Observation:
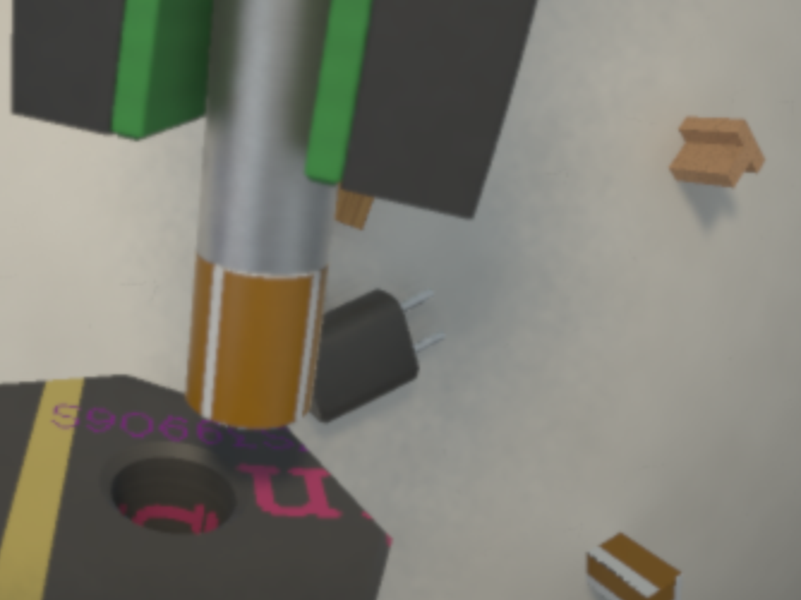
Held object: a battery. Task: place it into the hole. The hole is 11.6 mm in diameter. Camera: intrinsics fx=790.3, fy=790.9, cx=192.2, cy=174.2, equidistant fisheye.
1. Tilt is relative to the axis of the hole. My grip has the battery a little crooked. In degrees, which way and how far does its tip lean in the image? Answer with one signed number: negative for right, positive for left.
-4°
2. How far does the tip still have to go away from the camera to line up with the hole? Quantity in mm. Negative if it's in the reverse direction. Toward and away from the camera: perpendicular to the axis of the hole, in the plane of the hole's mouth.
1.2
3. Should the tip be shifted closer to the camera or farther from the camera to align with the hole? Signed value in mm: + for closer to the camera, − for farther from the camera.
-1.2
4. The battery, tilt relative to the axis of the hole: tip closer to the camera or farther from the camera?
Closer
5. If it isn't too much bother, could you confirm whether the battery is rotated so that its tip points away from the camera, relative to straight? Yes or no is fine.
No
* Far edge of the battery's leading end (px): x=250, y=376
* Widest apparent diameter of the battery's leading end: 121 px
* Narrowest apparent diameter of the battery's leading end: 54 px
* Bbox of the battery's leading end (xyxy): [187, 376, 307, 431]
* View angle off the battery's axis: 63°
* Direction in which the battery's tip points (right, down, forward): [-0.07, 0.98, 0.19]
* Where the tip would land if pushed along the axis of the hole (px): x=228, y=501
